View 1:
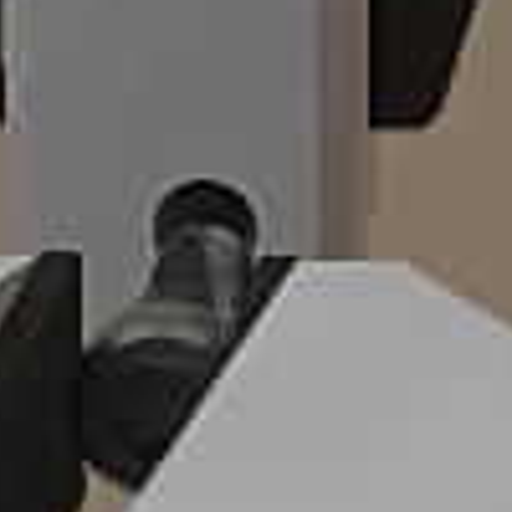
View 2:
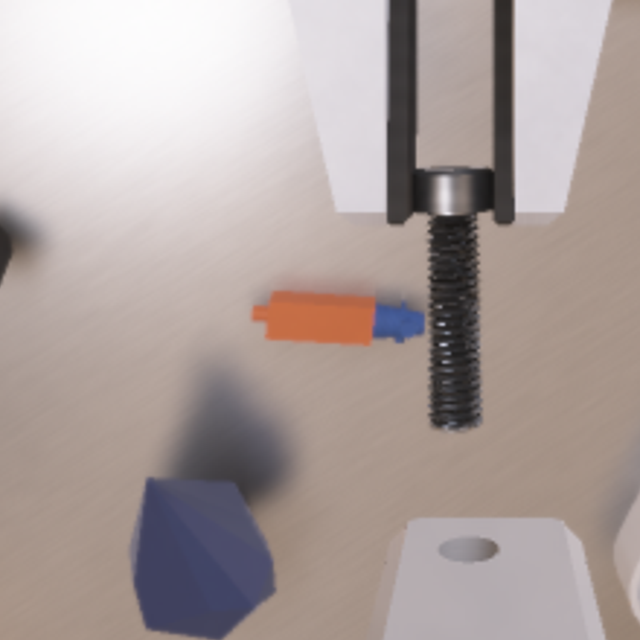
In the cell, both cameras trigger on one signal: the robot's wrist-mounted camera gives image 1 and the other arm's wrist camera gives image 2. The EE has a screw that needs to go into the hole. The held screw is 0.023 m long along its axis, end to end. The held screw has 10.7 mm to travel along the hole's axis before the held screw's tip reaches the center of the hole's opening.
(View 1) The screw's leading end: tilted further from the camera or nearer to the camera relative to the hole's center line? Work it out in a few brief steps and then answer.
Leading end at (206, 272)
20 mm back along its center line: (166, 396)
If it were straight, that would be at (158, 412)
The difference has a component of 17.8 px nearer to the camera
At about 22.47 px/mm, that's 17.8 / 22.47 = 0.8 mm
Its back end leans asin(0.8 / 20) = 2° that way, so its leading end points further from the camera
=> further

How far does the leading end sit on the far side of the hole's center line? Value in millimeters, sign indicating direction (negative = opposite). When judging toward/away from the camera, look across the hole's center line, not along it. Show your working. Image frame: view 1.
View 1: leading end at (206, 272), hole at (204, 230)
View 2: leading end at (455, 424), hole at (468, 549)
Let g be the gap along the axis, d the offset away from view 1's camera, and s the offset to the right in view 1
s ≈ 0.8 mm
In view 1 it looks 1.9 mm out along the axis: 0.3 g + 0.95 d - 0.01 s = 1.9
In view 2 it looks 9.6 mm out along the axis: 0.93 g + 0.34 d + 0.13 s = 9.6
Solving: g = 10.7 mm, d = -1.4 mm
=> -1.4

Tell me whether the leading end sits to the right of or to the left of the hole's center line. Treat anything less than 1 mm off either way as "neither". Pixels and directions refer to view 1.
neither

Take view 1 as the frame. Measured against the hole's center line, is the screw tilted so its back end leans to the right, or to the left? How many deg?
0°

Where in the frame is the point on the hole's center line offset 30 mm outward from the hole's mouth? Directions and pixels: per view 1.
(132, 429)

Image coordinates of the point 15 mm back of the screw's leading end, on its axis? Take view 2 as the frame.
(453, 252)

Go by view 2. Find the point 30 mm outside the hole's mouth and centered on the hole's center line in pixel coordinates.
(469, 203)

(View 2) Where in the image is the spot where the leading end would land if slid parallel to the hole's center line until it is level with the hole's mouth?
(455, 554)

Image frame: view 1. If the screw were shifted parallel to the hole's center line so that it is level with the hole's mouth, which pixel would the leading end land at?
(227, 212)
